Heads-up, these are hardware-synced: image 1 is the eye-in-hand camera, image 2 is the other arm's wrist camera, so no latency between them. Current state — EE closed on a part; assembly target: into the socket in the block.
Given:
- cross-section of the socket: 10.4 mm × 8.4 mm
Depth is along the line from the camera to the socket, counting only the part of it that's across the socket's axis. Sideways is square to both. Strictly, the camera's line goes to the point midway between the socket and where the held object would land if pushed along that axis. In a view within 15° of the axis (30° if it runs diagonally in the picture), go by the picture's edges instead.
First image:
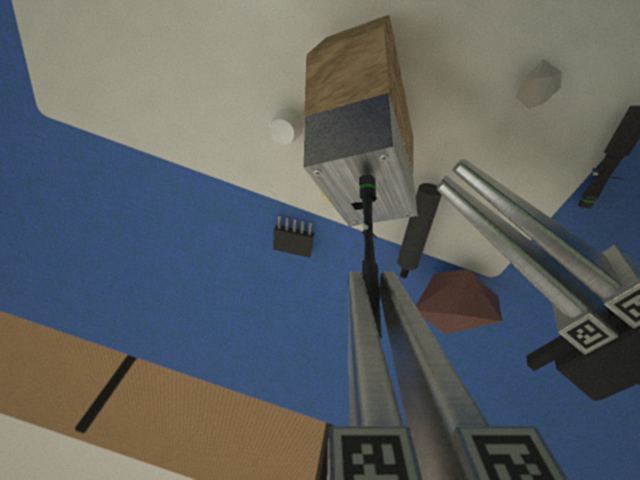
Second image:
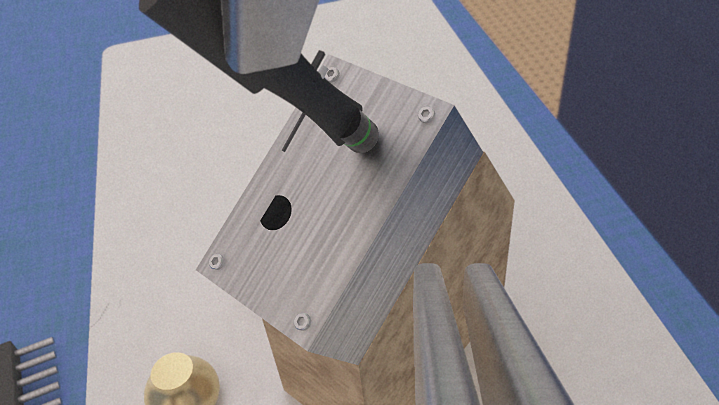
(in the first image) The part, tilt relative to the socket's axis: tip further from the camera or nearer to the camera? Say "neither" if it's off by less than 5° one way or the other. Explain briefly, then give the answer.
If it were straight, the part would be seen about 58° from end-on
It's seen about 61° from end-on
Its tail end leans 61 - 58 = 3° further from the camera, so its tip points nearer to the camera
So: neither
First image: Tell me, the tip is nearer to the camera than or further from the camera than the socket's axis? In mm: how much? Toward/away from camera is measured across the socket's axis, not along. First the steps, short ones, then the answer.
The first image: tip at (366, 179), socket at (357, 206)
The second image: tip at (363, 137), socket at (275, 212)
Let g be the gap along the axis, d the offset away from the first image's camera, and s the offset to the right in the first image
s ≈ 5.3 mm
In the first image it looks -13.6 mm out along the axis: 0.88 g + 0.47 d - 0.01 s = -13.6
In the second image it looks -30.0 mm across the axis (down is positive): 0.97 d + 0.26 s = -30.0
Solving: g = 1.9 mm, d = -32.3 mm
So: Nearer, 32.3 mm
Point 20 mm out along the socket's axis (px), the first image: (358, 236)
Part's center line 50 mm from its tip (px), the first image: (370, 273)
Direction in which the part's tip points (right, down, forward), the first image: [0.00, -0.94, 0.34]
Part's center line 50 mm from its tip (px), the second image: (260, 49)
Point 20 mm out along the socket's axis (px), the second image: (236, 188)
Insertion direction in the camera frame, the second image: [0.40, 0.32, 0.86]
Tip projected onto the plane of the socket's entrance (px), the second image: (366, 140)
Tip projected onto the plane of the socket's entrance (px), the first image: (366, 175)
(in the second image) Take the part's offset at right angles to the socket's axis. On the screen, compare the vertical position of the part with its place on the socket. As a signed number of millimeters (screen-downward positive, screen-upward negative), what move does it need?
+31.6 mm
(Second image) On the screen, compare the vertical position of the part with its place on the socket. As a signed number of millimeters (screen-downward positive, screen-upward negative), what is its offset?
-31.6 mm
